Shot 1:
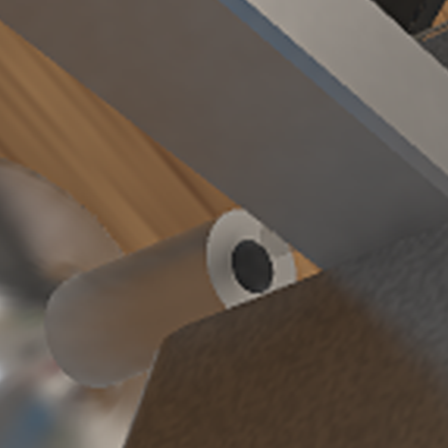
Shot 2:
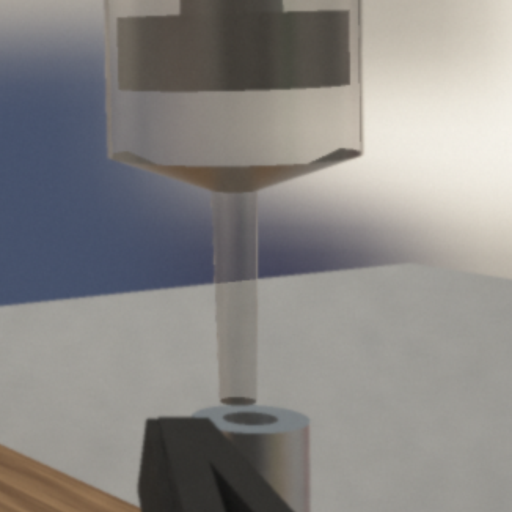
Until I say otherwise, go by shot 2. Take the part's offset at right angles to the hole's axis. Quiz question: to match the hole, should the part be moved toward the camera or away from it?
Away from it

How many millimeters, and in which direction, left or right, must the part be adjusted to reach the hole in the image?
1.0 mm, right

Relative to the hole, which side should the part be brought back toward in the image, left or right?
Right
